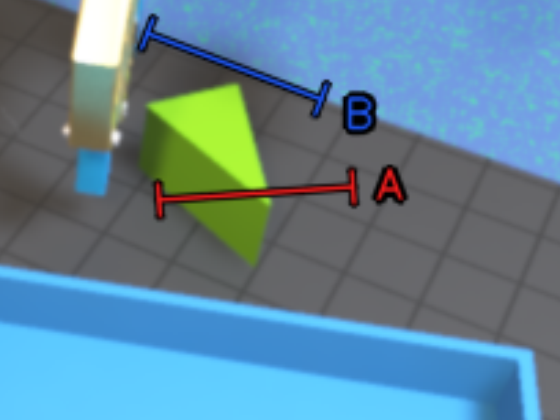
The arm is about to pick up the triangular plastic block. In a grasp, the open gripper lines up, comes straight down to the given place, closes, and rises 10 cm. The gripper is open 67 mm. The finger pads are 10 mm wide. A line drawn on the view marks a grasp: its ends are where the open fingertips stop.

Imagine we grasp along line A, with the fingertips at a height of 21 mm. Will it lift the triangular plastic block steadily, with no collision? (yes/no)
yes
